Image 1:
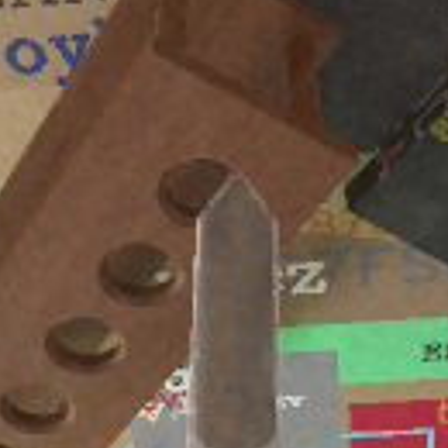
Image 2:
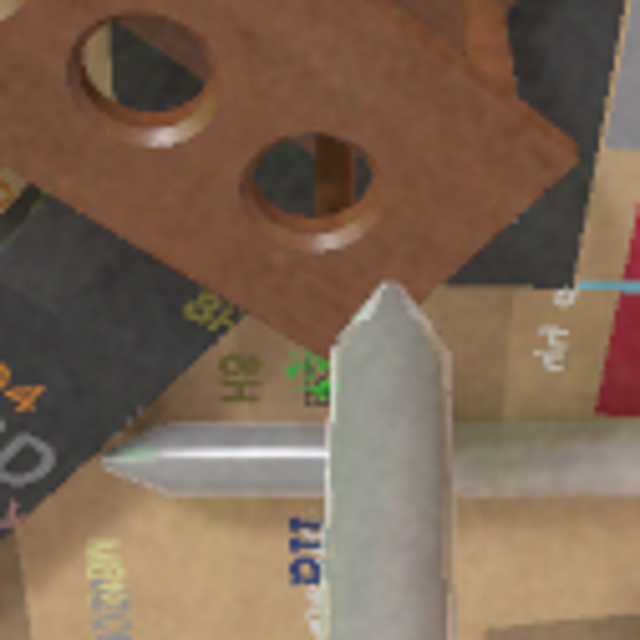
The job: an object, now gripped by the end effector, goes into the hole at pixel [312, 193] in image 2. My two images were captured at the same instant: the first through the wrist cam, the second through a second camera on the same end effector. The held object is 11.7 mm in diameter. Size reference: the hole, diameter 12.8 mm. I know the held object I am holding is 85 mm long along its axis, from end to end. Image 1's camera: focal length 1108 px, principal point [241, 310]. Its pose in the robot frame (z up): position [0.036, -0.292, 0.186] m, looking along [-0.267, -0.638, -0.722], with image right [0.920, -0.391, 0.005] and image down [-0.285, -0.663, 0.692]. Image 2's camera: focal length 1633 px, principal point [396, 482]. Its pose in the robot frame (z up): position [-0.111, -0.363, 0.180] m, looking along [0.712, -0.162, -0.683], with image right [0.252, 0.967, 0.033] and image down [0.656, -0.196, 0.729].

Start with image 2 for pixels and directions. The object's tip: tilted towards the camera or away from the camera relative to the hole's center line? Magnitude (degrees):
away, 0.8°
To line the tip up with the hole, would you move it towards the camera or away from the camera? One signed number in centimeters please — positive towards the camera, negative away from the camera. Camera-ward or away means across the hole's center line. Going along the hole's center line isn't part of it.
0.68
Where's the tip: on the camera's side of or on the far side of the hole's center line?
far side
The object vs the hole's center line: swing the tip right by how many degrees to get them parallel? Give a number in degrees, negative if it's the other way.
-2.1
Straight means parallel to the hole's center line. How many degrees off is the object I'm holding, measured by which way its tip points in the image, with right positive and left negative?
2.1°
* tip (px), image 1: [237, 180]
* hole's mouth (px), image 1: [203, 194]
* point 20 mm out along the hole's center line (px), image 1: [200, 276]
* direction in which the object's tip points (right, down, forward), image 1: [0.00, -0.72, 0.69]
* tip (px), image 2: [391, 292]
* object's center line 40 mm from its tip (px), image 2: [388, 588]
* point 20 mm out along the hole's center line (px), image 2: [312, 321]
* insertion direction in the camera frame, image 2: [-0.03, -0.73, 0.68]
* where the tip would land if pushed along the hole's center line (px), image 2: [389, 243]
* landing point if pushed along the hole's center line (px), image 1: [237, 150]
